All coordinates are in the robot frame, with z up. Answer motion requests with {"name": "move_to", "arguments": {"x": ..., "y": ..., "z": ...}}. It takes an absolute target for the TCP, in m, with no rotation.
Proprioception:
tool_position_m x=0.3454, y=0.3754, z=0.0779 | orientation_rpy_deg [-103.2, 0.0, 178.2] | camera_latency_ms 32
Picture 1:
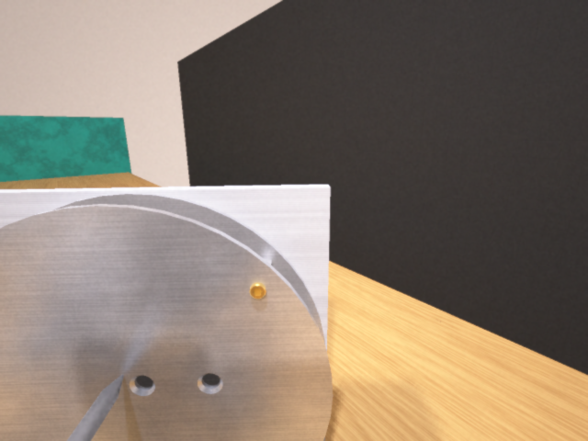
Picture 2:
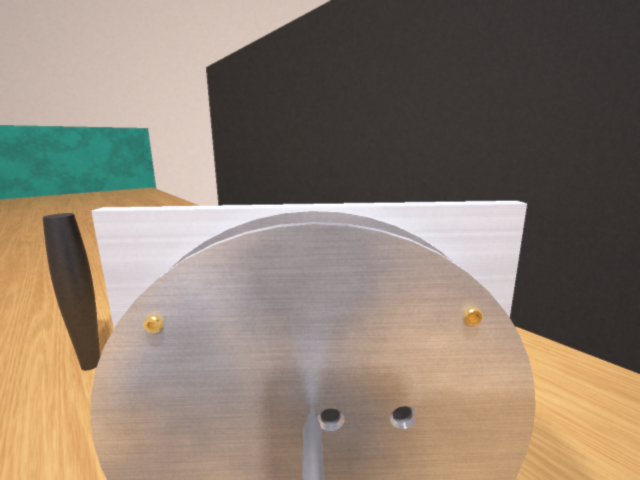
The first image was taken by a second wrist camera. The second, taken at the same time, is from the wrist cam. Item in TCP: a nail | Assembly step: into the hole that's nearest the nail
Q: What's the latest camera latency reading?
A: 32 ms
